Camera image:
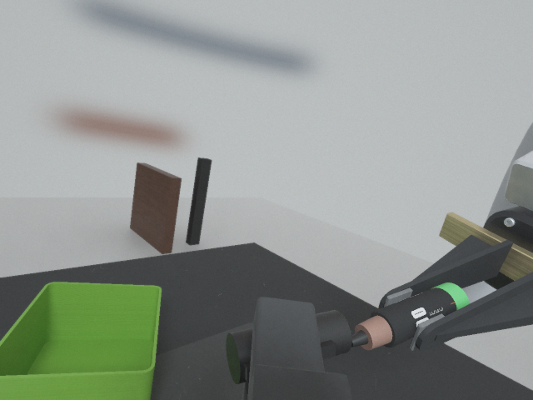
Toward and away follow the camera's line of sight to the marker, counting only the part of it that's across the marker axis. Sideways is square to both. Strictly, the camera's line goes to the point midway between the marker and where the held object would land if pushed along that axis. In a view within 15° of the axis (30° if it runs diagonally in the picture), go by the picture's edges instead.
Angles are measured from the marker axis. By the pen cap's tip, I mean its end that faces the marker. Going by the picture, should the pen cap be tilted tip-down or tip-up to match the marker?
tip-up
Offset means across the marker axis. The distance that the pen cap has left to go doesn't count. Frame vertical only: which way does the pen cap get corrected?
Toward the bottom
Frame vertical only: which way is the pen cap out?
Toward the top
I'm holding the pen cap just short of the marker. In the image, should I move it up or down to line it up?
down
